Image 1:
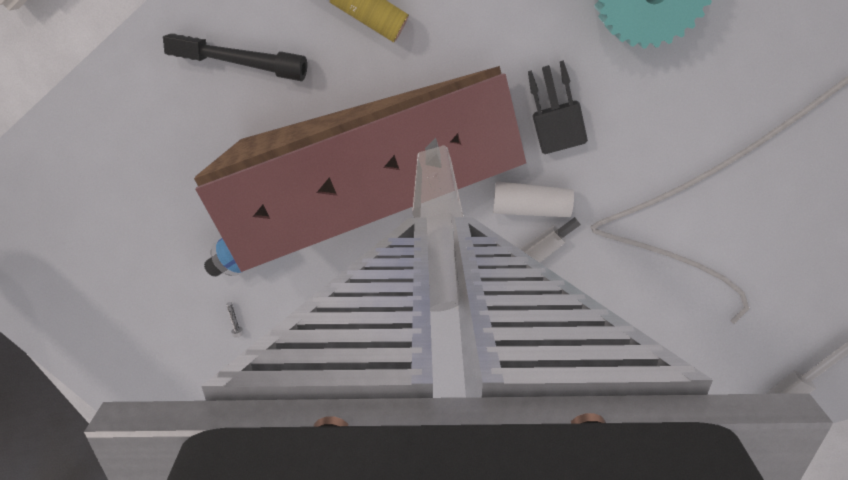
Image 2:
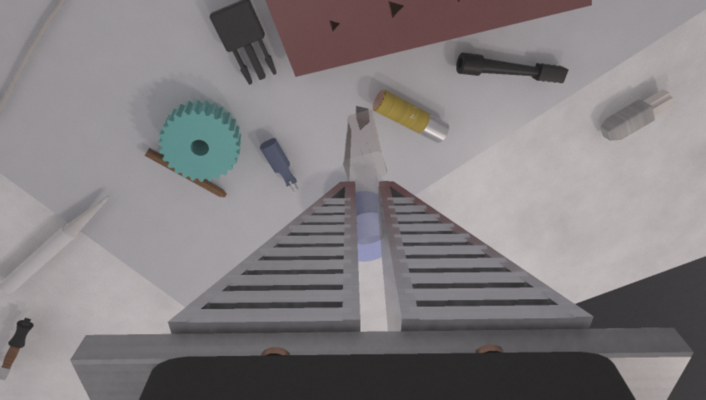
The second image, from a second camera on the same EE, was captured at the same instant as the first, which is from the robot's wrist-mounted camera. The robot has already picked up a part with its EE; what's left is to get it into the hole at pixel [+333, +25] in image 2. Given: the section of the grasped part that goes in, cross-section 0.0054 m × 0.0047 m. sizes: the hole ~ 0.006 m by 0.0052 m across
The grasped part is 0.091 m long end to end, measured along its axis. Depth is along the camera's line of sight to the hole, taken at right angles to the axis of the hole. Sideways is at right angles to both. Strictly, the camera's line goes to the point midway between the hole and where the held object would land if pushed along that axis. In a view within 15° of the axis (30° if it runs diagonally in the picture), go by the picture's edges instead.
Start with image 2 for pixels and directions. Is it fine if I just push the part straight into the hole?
Not yet. Swing the part's back end 7° to the left and 11° further from the camera, pivoting on its tip. Shift the part 29.6 mm to the left and 1.2 mm nearer to the camera. Then slide it straight in.
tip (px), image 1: (433, 145)
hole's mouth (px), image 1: (456, 140)
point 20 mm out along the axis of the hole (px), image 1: (468, 150)
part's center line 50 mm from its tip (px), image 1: (438, 212)
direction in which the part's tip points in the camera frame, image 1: [-0.01, -0.52, 0.85]
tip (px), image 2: (361, 110)
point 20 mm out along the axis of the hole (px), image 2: (324, 37)
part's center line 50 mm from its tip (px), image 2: (364, 164)
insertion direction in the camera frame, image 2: [0.19, -0.61, 0.77]
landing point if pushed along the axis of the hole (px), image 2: (381, 56)
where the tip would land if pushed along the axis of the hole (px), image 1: (403, 111)
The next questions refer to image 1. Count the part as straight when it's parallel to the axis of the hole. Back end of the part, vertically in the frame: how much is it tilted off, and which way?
7°, down
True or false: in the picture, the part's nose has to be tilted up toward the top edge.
False
